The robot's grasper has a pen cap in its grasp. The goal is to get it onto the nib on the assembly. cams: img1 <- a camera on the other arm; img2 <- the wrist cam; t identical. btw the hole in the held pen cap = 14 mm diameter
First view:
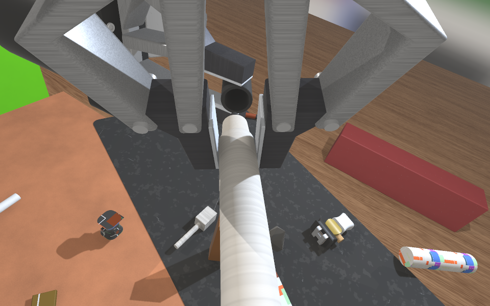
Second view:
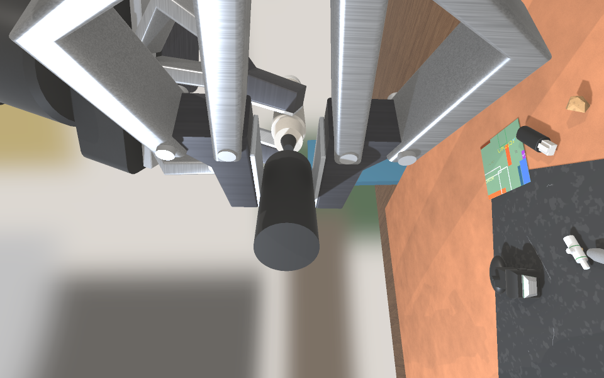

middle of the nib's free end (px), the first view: (234, 115)
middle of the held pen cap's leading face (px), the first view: (236, 100)
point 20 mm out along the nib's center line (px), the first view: (232, 95)
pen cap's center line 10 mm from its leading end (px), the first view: (236, 91)
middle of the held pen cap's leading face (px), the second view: (287, 171)
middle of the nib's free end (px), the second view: (288, 149)
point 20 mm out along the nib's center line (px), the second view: (287, 171)
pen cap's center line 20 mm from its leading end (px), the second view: (287, 203)
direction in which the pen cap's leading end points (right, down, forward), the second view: [-0.03, -0.56, 0.83]
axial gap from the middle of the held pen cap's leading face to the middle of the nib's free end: 15.0 mm
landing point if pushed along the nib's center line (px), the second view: (288, 154)
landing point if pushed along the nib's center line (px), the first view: (238, 115)

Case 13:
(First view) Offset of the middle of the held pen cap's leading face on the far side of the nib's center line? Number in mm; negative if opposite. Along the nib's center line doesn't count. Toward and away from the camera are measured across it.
0.4

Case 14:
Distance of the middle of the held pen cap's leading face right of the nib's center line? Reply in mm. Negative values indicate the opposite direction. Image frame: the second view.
-0.1

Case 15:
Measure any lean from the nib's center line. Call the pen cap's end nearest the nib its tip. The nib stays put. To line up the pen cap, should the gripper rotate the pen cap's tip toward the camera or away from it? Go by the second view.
Rotate the tip 4° away from the camera.

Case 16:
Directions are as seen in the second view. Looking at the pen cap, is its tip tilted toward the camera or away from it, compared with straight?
toward
